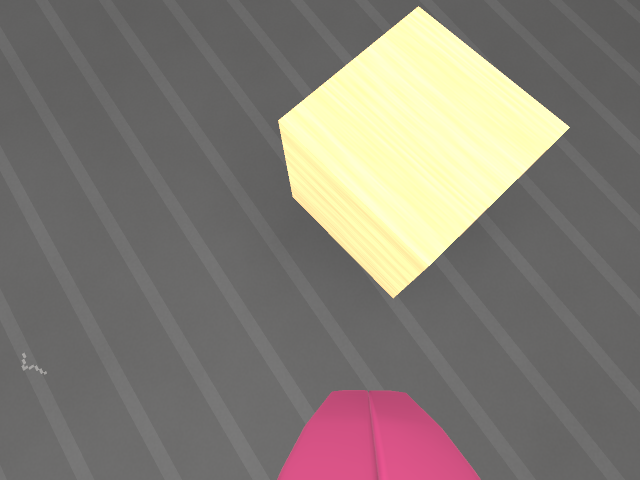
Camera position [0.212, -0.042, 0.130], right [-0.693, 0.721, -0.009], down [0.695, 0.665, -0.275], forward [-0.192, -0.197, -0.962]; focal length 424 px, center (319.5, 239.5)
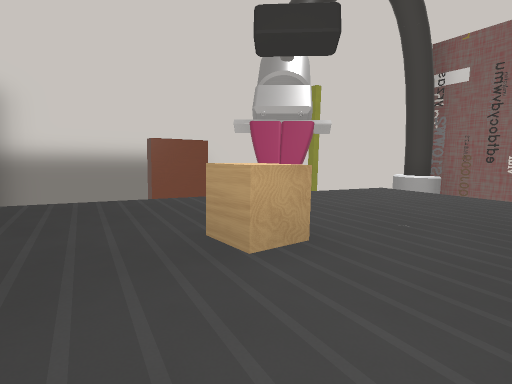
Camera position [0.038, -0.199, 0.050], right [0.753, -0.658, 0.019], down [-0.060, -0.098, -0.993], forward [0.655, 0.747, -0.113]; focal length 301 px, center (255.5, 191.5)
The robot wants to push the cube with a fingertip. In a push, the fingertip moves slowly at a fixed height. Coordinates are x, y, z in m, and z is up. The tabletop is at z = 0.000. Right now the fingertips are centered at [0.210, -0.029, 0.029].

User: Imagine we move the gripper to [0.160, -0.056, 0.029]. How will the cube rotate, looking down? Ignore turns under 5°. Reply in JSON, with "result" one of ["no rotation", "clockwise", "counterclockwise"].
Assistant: {"result": "counterclockwise"}

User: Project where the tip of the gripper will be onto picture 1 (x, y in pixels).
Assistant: [421, 171]

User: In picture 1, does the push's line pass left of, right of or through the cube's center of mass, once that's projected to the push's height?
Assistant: Right of it

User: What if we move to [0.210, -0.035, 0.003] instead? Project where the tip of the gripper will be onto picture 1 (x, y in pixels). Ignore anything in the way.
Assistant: [343, 373]

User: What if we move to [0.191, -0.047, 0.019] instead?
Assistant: [365, 285]
